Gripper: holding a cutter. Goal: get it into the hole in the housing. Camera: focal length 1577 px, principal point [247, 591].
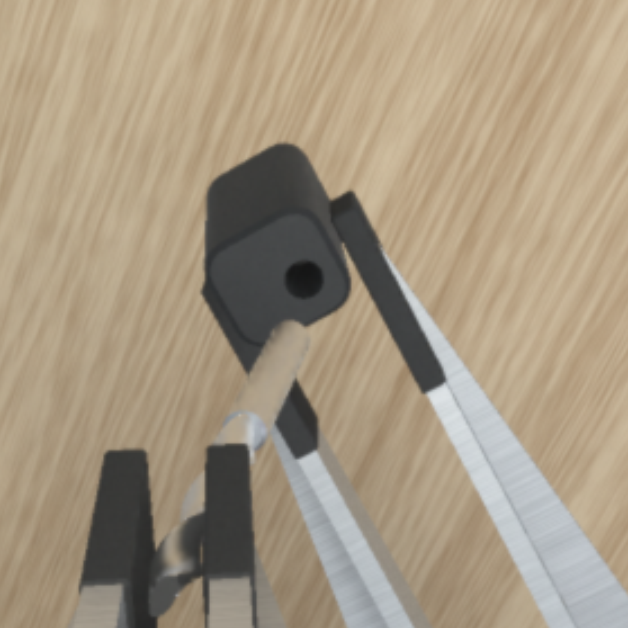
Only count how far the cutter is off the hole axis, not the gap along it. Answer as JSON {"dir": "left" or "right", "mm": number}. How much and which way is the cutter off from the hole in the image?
{"dir": "left", "mm": 3}
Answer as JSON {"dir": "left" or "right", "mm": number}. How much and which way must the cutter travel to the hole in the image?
{"dir": "right", "mm": 3}
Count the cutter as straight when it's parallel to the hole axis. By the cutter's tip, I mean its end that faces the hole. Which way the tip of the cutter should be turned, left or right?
It should be turned to the left.
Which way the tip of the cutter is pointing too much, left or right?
It points too much to the right.
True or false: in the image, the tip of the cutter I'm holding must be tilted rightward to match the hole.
False
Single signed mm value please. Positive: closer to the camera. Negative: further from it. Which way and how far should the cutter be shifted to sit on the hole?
2
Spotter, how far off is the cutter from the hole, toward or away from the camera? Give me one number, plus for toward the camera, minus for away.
-2 mm
